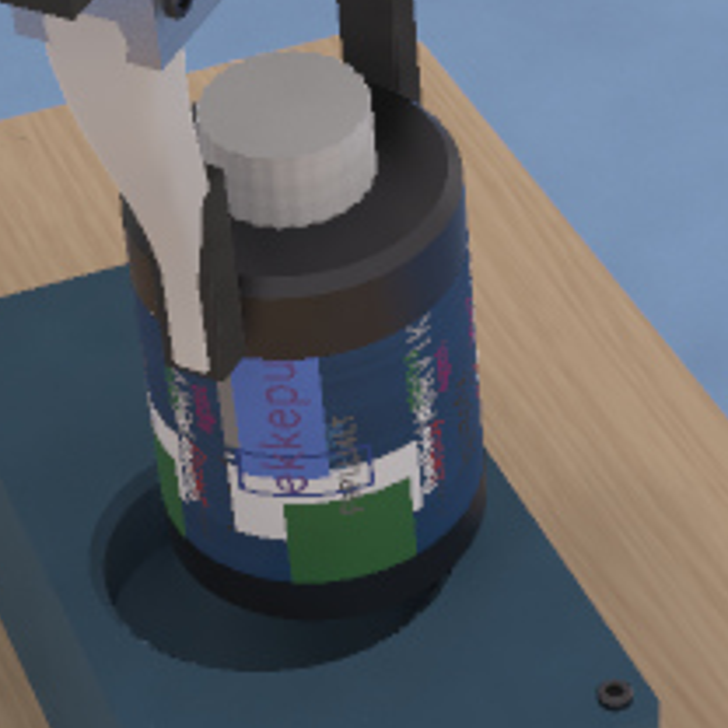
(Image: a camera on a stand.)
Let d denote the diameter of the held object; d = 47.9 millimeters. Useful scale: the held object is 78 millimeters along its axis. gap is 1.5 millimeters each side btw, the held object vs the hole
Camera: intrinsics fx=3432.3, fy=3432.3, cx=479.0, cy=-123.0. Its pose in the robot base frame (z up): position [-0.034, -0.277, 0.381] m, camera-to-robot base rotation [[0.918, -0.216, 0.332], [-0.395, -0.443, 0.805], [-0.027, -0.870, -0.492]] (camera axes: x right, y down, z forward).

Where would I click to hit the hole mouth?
(273, 544)
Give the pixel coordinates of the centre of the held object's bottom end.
(327, 510)
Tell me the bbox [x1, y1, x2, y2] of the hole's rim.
[102, 435, 444, 662]
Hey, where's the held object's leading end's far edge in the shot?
(319, 408)
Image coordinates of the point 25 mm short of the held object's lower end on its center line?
(313, 387)
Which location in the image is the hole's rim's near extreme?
(280, 661)
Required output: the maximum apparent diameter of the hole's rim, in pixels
342 px
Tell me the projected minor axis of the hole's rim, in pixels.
224 px
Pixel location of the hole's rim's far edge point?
(267, 436)
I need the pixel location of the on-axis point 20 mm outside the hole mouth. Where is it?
(265, 437)
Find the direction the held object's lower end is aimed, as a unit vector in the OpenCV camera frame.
[0.05, 0.82, 0.57]
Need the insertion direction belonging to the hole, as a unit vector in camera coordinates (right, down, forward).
[0.03, 0.87, 0.49]
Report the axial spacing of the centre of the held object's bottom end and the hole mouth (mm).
2.6 mm
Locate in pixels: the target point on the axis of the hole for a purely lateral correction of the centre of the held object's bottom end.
(272, 530)
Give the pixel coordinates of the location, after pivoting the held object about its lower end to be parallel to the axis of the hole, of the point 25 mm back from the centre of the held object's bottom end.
(318, 376)
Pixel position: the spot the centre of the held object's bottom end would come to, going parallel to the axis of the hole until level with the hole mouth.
(328, 523)
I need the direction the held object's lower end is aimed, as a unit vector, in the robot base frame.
[0.06, 0.08, -1.00]
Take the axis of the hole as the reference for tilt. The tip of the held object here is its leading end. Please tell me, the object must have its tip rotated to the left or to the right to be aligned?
To the left.
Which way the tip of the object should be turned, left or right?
It should be turned to the left.
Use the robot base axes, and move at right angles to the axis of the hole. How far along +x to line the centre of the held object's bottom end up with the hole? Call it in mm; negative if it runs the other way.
-9.0
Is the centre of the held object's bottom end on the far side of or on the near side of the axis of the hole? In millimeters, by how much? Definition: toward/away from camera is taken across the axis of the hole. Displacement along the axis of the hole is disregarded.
Far side, 3.7 mm
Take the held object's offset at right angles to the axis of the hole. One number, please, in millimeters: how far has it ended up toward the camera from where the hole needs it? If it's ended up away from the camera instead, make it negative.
-3.7 mm
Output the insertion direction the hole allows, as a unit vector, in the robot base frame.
[0.00, 0.00, -1.00]
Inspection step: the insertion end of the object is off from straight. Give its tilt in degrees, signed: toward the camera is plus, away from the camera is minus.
-5.2°
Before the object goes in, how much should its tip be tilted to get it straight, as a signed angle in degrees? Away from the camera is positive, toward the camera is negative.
-5.2°
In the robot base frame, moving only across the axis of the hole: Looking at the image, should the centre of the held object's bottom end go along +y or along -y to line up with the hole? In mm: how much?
-y, 0.9 mm
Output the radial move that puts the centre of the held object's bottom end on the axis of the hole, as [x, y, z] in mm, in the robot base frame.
[-9.0, -0.9, 0.0]
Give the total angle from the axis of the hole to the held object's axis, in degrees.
5.6°
